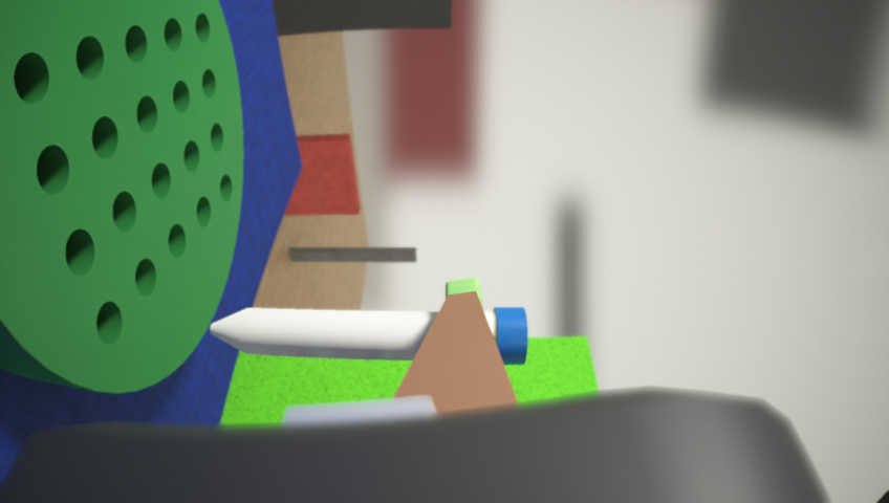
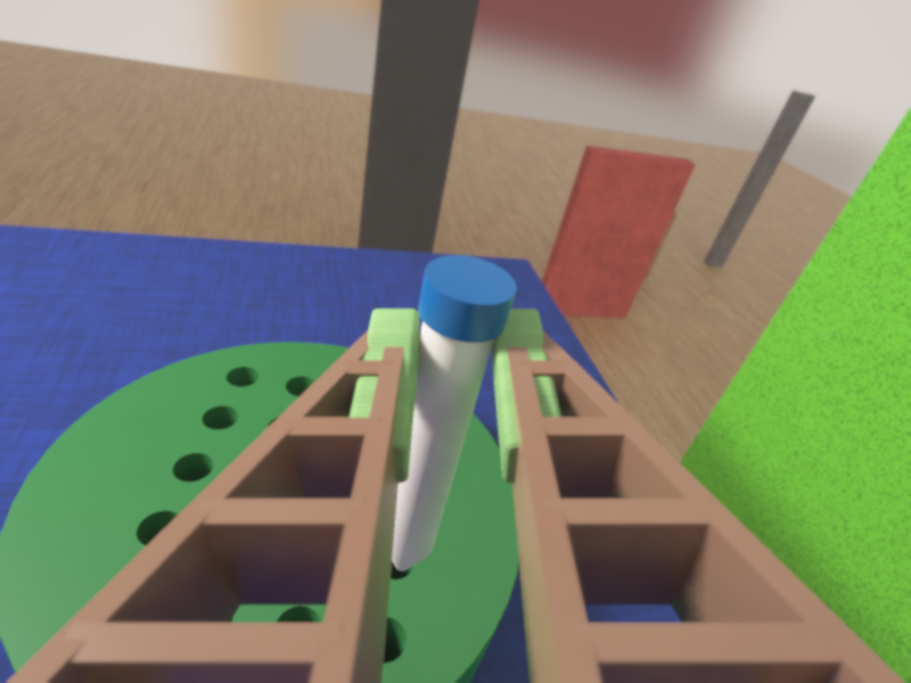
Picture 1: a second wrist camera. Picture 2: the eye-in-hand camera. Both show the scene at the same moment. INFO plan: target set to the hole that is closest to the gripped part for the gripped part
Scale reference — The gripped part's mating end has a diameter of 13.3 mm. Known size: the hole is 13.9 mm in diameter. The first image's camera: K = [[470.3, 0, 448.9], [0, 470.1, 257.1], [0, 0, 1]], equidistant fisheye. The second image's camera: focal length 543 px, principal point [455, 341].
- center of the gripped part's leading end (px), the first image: [212, 329]
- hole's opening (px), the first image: [109, 322]
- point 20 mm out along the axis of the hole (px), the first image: [156, 326]
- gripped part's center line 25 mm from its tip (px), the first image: [290, 332]
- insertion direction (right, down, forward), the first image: [-1.00, 0.00, -0.02]
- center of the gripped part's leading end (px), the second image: [402, 565]
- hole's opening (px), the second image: [384, 639]
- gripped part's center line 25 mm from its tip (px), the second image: [415, 507]
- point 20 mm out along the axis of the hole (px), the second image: [392, 606]
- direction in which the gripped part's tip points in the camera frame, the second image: [-0.19, 0.79, 0.58]
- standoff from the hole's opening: 40.4 mm
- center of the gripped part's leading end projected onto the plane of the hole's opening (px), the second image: [384, 636]
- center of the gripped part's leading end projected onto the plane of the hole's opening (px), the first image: [111, 321]
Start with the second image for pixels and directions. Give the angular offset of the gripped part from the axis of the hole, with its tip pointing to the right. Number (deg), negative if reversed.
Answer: 0
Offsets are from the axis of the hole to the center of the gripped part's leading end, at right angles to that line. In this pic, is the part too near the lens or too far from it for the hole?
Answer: Too far
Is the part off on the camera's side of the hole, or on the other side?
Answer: the other side
